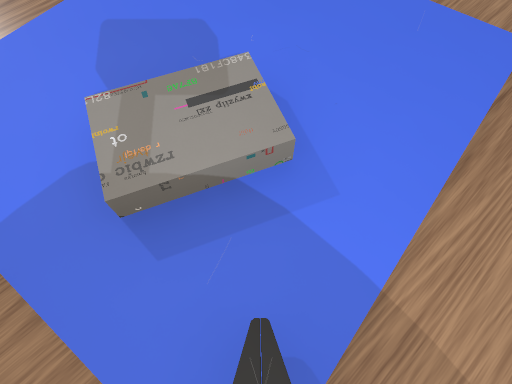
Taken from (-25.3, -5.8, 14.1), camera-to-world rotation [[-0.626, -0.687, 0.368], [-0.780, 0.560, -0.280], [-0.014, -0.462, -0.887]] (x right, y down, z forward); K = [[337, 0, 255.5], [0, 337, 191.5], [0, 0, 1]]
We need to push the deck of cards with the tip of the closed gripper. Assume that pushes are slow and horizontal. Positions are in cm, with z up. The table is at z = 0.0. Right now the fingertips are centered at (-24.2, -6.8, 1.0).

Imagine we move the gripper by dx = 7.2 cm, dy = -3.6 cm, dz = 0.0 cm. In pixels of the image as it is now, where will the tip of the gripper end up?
(224, 145)

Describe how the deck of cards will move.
It slides, and turns counterclockwise by about 10° (seen from above).

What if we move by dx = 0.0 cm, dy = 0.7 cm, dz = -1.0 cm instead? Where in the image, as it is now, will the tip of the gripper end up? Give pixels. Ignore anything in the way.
(245, 337)

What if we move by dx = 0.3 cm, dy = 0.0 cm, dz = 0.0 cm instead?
(255, 313)
